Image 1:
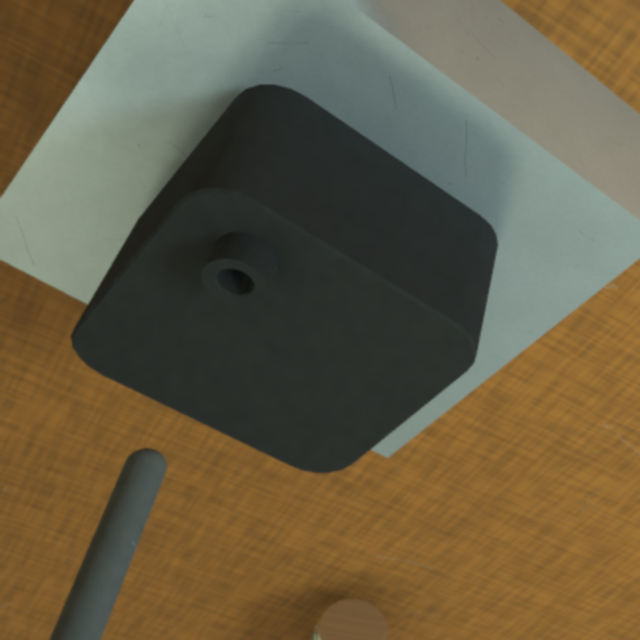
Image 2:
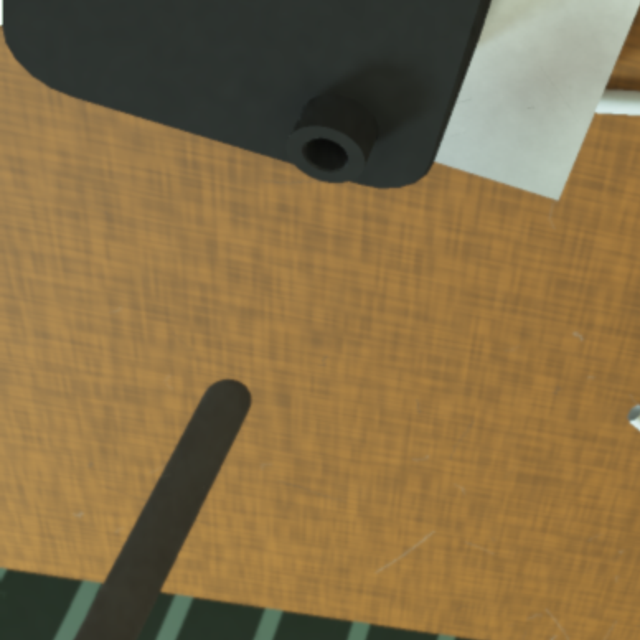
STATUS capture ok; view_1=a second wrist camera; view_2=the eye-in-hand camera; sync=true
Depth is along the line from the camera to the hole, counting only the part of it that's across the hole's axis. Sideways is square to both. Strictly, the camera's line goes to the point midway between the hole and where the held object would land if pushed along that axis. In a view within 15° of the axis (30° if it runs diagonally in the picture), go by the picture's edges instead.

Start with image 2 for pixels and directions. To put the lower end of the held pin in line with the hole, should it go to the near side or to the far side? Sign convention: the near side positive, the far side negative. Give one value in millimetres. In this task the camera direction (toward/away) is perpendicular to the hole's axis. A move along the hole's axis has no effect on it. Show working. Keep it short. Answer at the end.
Image 2: tip at (235, 384), hole at (325, 155)
Image 1: tip at (151, 452), hole at (234, 282)
Let g be the gap along the axis, d the offset away from image 2's camera, and s the offset to the right in image 2
s ≈ 1.3 mm
In image 2 it looks 23.5 mm out along the axis: 0.72 g + 0.69 d = 23.5
In image 1 it looks 21.1 mm out along the axis: 0.73 g - 0.64 d - 0.23 s = 21.1
Solving: g = 30.9 mm, d = 1.8 mm
So: 1.8
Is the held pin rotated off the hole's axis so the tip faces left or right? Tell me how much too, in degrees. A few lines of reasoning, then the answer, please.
Tip at (235, 384)
20 mm back along its center line: (142, 567)
If it were straight, that would be at (151, 571)
The difference has a component of 10.0 px left
At about 12.76 px/mm, that's 10.0 / 12.76 = 0.8 mm
Its tail end leans asin(0.8 / 20) = 2° that way, so its tip points right
So: Right, 2°
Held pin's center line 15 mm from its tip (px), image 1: (103, 569)
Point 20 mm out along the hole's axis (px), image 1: (184, 393)
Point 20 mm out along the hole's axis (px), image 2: (265, 286)
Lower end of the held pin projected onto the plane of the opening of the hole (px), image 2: (332, 169)
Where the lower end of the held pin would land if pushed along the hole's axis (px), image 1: (234, 271)
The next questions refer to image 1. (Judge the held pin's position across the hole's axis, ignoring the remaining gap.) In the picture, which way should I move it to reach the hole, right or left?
right
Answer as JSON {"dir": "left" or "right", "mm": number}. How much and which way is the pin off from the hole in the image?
{"dir": "left", "mm": 0.6}
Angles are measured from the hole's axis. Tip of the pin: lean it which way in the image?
Right
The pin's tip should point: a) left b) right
b
